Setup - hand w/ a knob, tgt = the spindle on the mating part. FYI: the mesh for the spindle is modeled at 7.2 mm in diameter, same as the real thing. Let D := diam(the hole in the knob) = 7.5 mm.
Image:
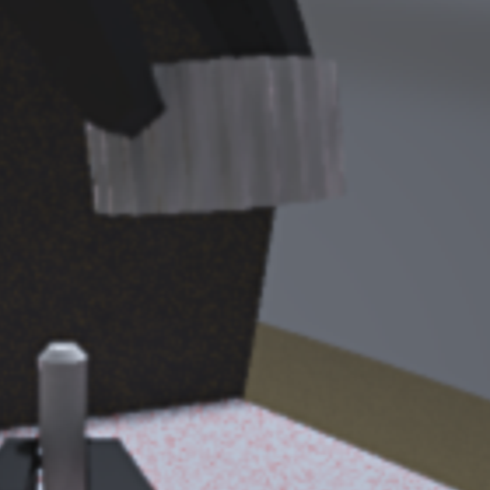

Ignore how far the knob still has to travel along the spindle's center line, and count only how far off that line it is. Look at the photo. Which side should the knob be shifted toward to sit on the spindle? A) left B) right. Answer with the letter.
A
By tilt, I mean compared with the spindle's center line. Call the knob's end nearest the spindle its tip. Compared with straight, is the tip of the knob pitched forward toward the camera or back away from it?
The tip is pitched back away from the camera.
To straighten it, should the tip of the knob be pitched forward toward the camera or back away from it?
The tip should be pitched forward toward the camera.
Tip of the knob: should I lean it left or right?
Left.
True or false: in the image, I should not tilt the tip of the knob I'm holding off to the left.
False
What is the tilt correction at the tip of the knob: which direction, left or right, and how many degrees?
Left, 6°
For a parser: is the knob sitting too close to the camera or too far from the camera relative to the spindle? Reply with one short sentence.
It is too close to the camera.
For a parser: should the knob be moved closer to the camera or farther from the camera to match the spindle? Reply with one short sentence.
It should be moved farther from the camera.
